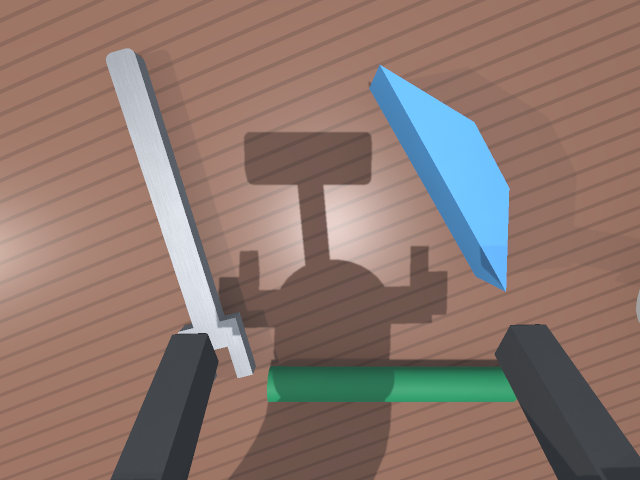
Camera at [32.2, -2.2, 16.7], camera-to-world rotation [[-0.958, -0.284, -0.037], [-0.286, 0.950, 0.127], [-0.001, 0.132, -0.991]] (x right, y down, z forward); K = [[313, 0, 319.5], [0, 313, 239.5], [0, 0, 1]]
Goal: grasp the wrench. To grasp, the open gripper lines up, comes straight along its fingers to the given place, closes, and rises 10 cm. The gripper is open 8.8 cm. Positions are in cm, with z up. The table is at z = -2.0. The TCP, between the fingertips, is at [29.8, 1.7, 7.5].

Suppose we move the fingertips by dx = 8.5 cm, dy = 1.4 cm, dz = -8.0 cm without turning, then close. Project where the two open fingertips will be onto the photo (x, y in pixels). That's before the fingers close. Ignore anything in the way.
[109, 259] and [266, 255]

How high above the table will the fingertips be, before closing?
1.5 cm

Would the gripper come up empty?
Yes

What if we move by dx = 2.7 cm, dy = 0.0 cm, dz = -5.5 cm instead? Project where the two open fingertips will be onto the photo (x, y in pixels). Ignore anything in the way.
[199, 277] and [382, 271]

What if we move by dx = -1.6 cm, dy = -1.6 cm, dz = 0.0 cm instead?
[278, 310] and [568, 302]

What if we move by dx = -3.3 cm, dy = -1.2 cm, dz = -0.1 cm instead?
[326, 337] and [612, 330]

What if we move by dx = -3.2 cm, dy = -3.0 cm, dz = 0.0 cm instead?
[341, 282] and [635, 274]

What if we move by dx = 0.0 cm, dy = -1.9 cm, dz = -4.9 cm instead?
[260, 257] and [453, 251]

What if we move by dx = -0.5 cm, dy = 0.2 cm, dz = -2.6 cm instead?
[246, 322] and [471, 316]

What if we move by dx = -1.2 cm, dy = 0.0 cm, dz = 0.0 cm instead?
[252, 355] and [537, 348]

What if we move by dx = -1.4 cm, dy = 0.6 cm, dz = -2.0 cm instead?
[264, 343] and [498, 337]
